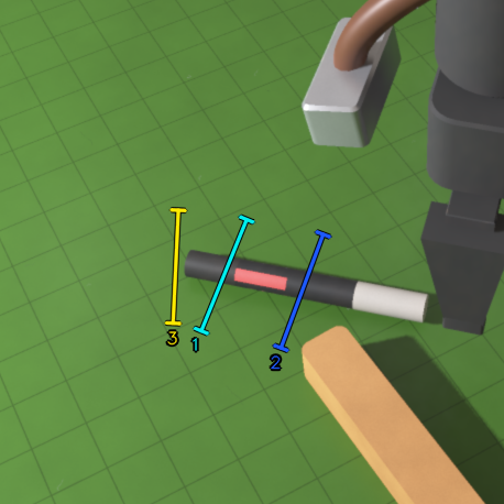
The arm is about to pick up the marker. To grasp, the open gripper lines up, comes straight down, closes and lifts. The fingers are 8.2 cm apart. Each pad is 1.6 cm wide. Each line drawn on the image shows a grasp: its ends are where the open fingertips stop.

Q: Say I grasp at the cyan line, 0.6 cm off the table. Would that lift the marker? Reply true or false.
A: true
